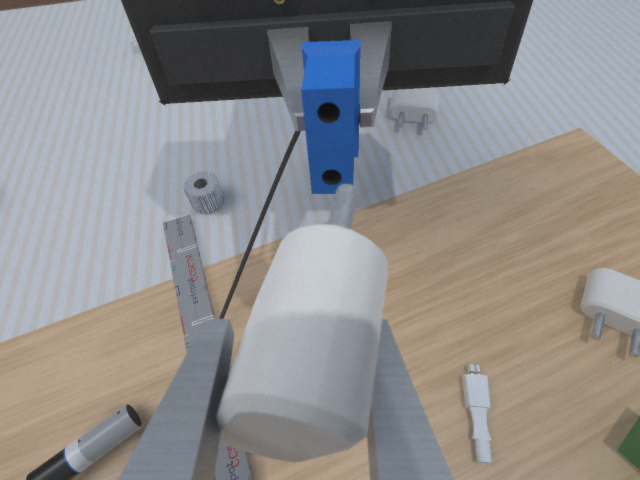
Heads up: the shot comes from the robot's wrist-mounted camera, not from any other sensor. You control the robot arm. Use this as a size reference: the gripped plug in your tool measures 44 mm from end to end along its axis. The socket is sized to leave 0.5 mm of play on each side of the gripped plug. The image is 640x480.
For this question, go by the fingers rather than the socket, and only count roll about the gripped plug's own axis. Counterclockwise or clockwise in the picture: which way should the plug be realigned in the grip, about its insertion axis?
counterclockwise

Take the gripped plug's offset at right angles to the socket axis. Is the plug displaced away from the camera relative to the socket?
Yes

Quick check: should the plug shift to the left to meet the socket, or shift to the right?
It should shift to the left.

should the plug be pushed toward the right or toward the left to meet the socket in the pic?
toward the left

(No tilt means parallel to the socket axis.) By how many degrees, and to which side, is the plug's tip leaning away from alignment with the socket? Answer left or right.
8.5 degrees, right

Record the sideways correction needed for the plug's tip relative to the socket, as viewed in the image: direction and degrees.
Left, 8.5°

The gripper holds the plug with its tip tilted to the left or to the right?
The tip is tilted to the right.

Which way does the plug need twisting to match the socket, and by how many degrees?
Counterclockwise, 22.6°

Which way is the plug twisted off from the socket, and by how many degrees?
Clockwise, 22.6°

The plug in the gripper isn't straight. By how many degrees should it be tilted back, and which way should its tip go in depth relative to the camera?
4.4°, tip away from the camera
